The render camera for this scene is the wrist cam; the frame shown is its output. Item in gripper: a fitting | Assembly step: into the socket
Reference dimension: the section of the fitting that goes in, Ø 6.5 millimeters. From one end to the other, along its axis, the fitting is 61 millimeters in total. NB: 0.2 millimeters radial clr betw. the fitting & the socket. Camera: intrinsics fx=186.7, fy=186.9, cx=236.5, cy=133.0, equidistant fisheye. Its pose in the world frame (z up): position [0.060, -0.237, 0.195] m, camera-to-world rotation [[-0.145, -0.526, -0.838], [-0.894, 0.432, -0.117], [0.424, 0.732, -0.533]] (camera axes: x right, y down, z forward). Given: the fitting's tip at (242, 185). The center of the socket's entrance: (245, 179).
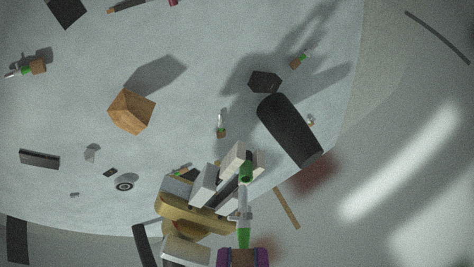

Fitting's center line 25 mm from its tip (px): (243, 221)
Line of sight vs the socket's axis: 51°
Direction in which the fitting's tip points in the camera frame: [-0.01, -0.80, 0.60]
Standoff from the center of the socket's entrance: 5.5 mm
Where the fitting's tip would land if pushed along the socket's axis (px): (242, 179)
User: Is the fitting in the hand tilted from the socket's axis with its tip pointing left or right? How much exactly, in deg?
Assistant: 3° left
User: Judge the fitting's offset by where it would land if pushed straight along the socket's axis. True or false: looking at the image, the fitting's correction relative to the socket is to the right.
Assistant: True
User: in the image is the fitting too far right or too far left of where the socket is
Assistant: too far left
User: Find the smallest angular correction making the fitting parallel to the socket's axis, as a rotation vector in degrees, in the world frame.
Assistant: [-1, 15, -7]
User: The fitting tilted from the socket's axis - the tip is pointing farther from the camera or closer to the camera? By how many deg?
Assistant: 16° closer
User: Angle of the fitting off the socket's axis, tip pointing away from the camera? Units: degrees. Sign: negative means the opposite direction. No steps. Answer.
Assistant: -16
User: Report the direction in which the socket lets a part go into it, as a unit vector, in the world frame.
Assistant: [-0.35, -0.40, -0.85]
